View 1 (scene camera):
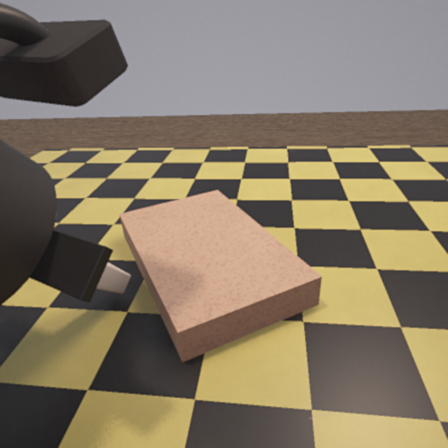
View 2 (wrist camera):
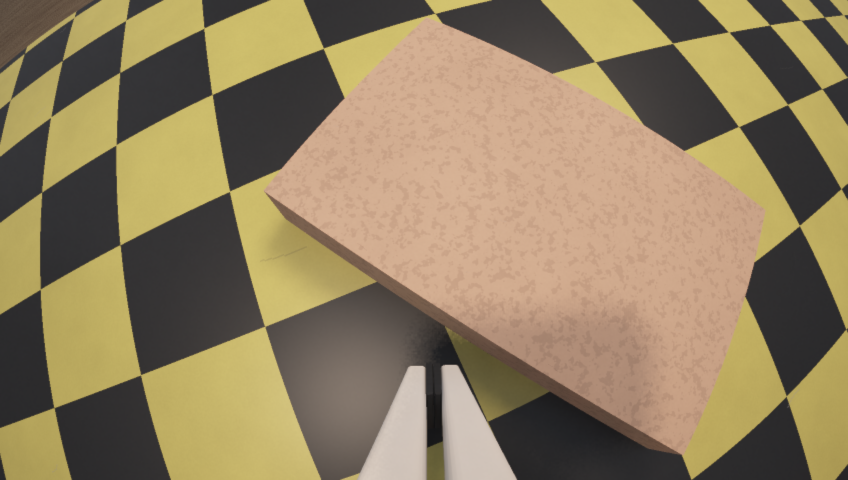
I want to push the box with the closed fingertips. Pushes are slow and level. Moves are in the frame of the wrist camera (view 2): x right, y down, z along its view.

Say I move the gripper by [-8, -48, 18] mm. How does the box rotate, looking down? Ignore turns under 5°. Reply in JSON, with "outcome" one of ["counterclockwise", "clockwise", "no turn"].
{"outcome": "clockwise"}
